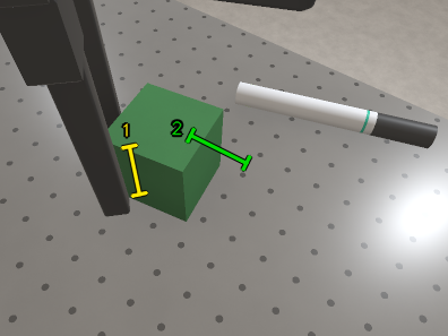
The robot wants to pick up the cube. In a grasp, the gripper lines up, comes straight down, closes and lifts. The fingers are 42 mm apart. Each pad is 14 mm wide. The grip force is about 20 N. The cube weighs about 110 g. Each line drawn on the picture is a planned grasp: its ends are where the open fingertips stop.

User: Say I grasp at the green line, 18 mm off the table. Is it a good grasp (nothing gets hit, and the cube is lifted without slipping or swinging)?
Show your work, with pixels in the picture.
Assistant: Open fingertips: [190, 135] and [246, 163]
Way in: a finger hits the cube at [170, 95].
Answer: No.
